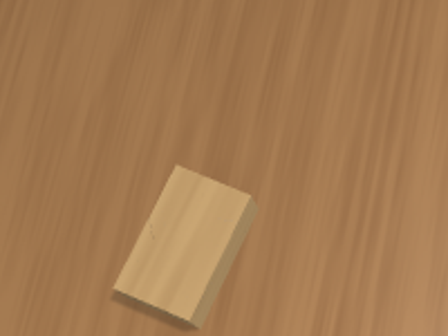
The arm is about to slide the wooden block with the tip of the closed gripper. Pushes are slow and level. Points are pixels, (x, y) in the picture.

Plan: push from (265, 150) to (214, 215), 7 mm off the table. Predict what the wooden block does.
It slides along with almost no turn.
